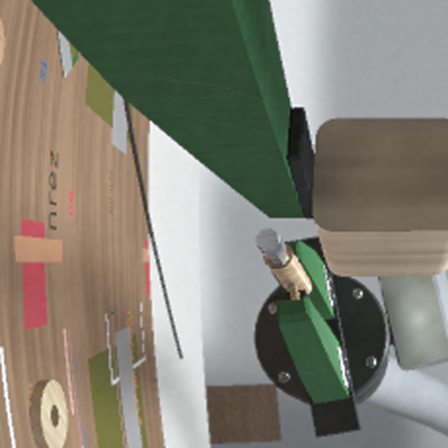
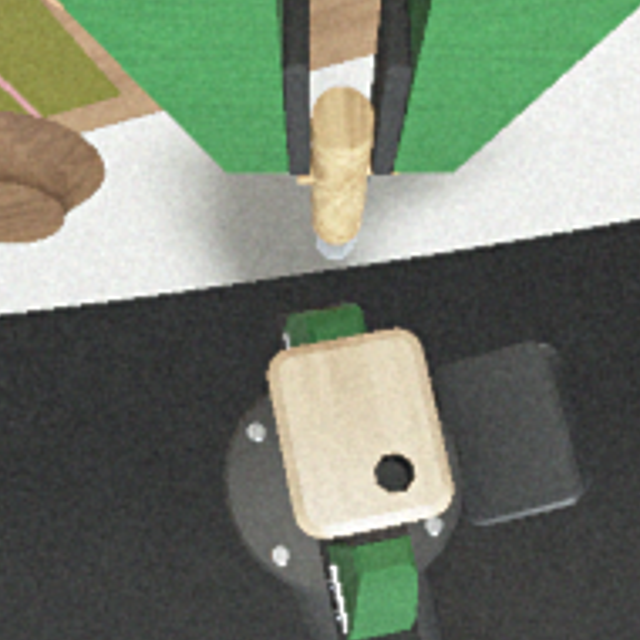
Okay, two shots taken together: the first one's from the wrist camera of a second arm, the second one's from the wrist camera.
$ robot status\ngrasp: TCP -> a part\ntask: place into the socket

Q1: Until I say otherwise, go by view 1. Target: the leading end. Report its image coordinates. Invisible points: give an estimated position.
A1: x=267, y=239

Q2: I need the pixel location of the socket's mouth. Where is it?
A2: x=418, y=244

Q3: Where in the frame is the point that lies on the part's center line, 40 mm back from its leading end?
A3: x=295, y=280

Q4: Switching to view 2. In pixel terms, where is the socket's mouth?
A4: x=394, y=473

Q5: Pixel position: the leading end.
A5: x=335, y=242

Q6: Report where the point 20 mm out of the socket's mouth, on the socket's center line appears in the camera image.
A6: x=406, y=463

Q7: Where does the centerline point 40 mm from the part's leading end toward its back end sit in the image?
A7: x=340, y=149

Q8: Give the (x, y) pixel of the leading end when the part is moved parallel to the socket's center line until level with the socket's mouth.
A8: x=335, y=242

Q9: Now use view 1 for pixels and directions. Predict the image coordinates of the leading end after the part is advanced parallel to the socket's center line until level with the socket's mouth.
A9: x=267, y=238

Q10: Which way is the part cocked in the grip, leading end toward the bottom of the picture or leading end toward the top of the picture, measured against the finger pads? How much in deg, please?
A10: 0 degrees

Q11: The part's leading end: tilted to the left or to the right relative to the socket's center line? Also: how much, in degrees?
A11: Left, 2 degrees

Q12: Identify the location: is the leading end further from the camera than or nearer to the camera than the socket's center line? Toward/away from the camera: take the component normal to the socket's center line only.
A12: Further

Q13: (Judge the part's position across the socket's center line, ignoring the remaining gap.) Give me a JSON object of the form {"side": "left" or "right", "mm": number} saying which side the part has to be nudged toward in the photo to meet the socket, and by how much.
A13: {"side": "right", "mm": 35.1}

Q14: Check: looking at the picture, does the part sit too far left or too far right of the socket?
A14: Too far left
